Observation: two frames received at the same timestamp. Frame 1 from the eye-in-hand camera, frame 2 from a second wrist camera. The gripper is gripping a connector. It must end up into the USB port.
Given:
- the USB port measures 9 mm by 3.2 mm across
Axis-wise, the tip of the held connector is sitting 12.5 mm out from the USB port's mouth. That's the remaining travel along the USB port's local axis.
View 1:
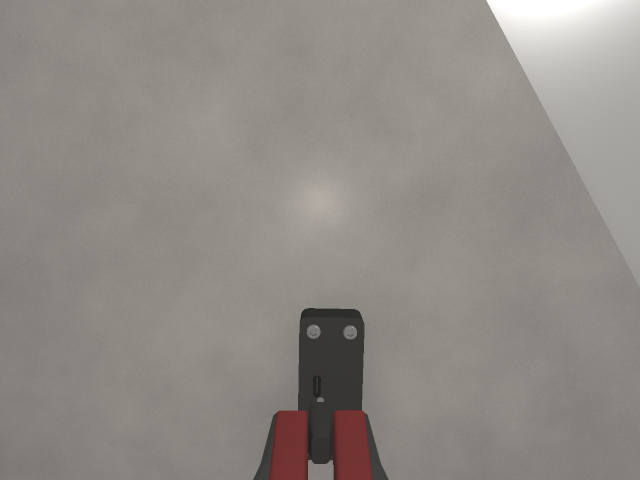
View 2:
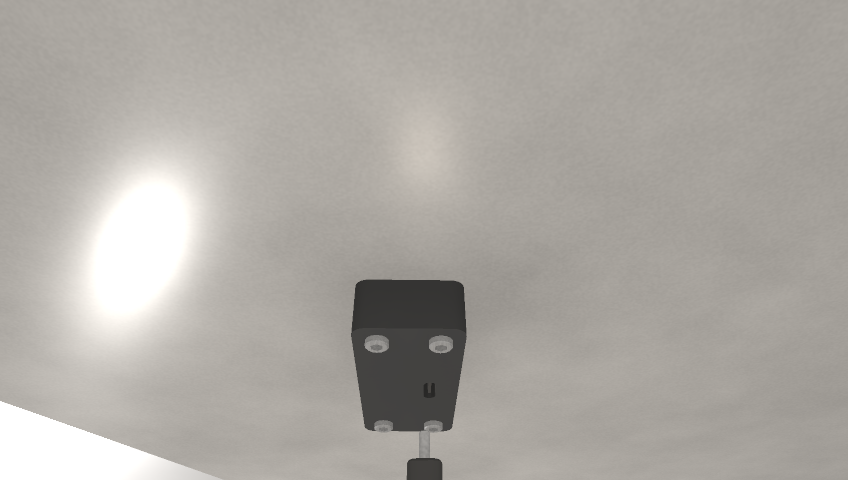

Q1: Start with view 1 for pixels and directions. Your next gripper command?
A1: Shift the connector 1 mm left and 2 mm towards the camera. Then slide it straight in.
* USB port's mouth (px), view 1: (316, 386)
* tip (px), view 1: (320, 408)
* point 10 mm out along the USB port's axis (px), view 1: (316, 399)
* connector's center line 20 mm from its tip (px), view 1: (320, 441)
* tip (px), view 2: (424, 436)
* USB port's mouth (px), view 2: (429, 390)
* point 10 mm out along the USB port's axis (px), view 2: (430, 429)
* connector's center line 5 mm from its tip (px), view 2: (424, 457)
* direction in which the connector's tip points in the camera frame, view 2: [0.00, -0.77, 0.63]
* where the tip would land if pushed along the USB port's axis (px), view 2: (424, 386)
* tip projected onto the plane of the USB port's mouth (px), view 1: (320, 391)
